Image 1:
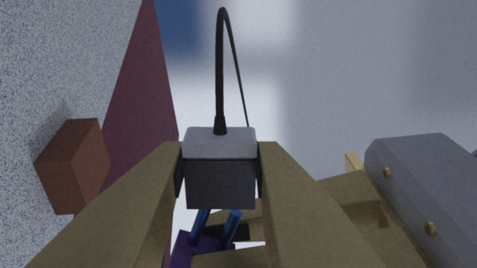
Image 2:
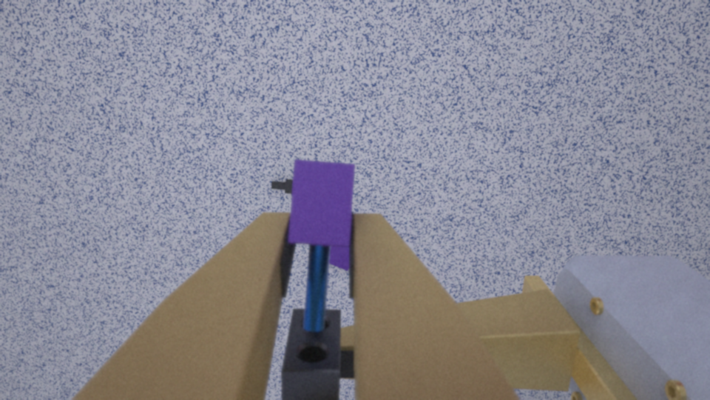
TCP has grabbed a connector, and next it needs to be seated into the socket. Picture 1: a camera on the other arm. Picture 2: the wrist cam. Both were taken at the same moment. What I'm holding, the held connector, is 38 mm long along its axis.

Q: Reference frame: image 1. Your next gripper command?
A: Tilt the connector's rear end 19 degrees right, pivoting on its leading end. Then slide it straight in.

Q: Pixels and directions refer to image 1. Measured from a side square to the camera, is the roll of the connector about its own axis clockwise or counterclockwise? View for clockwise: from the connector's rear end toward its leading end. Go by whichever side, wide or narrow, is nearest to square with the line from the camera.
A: Clockwise
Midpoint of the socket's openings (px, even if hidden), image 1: (221, 199)
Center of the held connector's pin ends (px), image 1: (221, 208)
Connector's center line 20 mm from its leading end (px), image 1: (206, 247)
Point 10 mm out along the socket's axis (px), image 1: (222, 220)
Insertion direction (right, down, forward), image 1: [0.00, -0.91, -0.42]
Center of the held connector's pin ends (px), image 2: (314, 321)
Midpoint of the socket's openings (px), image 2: (314, 336)
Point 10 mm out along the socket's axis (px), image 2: (314, 300)
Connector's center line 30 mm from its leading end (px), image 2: (324, 196)
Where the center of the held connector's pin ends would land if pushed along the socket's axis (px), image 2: (314, 336)
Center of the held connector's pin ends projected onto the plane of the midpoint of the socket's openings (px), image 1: (221, 199)

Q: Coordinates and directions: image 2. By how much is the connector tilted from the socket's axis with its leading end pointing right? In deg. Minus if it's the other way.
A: -4

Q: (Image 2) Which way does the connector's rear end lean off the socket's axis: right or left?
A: Right

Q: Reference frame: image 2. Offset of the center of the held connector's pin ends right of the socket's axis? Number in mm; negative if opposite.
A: 0.1
